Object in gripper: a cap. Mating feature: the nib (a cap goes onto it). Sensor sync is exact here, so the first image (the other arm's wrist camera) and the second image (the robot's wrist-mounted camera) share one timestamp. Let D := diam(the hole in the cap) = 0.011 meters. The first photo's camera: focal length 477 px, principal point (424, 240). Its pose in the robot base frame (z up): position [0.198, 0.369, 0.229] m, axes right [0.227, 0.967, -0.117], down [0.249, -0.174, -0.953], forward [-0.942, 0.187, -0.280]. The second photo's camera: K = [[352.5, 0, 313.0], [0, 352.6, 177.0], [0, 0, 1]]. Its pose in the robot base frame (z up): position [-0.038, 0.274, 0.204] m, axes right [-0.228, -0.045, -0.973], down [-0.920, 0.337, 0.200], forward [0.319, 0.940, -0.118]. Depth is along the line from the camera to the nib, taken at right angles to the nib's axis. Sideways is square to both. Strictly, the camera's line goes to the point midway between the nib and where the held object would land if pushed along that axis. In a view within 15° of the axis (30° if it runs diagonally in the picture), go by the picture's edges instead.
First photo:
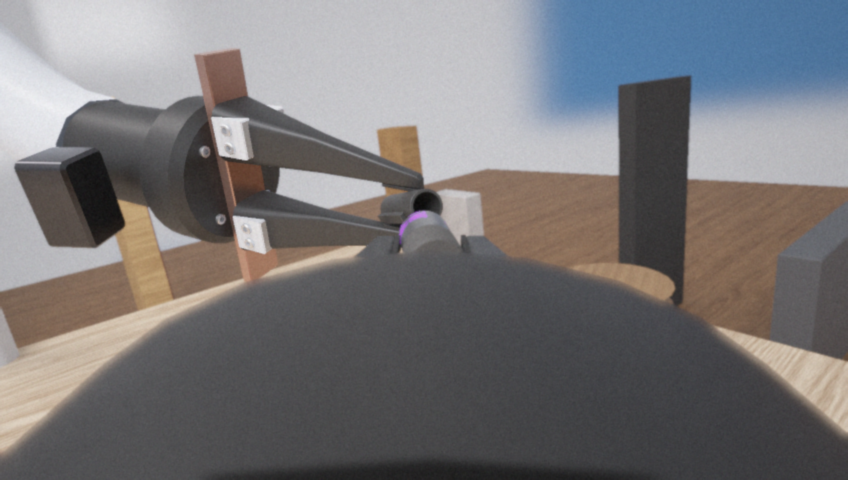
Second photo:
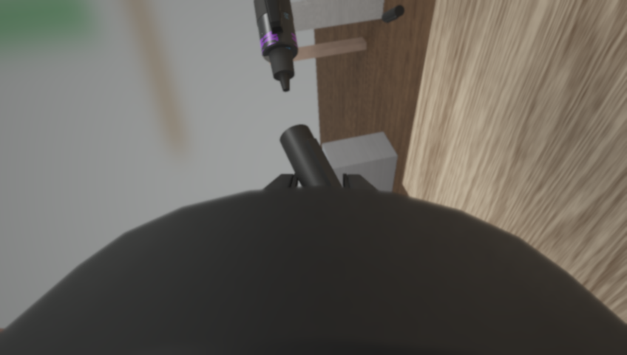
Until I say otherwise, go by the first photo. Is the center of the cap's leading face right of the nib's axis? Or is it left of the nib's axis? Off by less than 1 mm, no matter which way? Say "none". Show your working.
Leading end at (426, 206), nib at (417, 219)
Gap along the axis ≈ 17.5 mm
Pushed straight on, it lands at (433, 219)
Its miss has a component of 14.3 px right
Scale that way ≈ 2.94 px/mm
Offset = 14.3 / 2.94 = 4.9 mm
So: right
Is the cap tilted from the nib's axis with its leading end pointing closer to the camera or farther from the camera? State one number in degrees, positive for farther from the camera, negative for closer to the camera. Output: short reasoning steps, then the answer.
Leading end at (426, 206)
30 mm back along its center line: (404, 208)
If it were straight, that would be at (417, 188)
The difference has a component of 10.9 px farther from the camera
At about 2.23 px/mm, that's 10.9 / 2.23 = 4.9 mm
Its tail end leans asin(4.9 / 30) = 9° that way, so its leading end points closer to the camera
So: -9
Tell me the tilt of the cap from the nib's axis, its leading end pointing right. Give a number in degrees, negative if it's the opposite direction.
18
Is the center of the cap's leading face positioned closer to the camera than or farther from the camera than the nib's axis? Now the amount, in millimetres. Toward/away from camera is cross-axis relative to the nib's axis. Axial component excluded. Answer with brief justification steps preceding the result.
The first photo: leading end at (426, 206), nib at (417, 219)
The second photo: leading end at (294, 134), nib at (286, 90)
Let g be the gap along the axis, d the offset away from the first photo's camera, and s the offset to the right in the first photo
s ≈ 4.9 mm
In the first photo it looks 3.4 mm out along the axis: 0.3 g - 0.95 d + 0.05 s = 3.4
In the second photo it looks 18.0 mm out along the axis: 0.89 g + 0.16 d + 0.42 s = 18.0
Solving: g = 17.5 mm, d = 2.2 mm
So: 2.2 mm farther
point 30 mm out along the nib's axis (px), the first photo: (409, 198)
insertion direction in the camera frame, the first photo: [0.12, 0.32, -0.94]
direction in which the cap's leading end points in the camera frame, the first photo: [0.33, 0.04, -0.94]
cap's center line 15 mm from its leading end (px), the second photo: (309, 163)
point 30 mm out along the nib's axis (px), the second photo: (297, 160)
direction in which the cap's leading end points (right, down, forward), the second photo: [-0.41, -0.81, 0.41]
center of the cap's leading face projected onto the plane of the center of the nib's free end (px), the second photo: (288, 95)
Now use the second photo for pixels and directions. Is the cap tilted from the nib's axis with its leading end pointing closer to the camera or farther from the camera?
farther
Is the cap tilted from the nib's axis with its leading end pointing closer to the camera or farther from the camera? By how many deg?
13 degrees farther
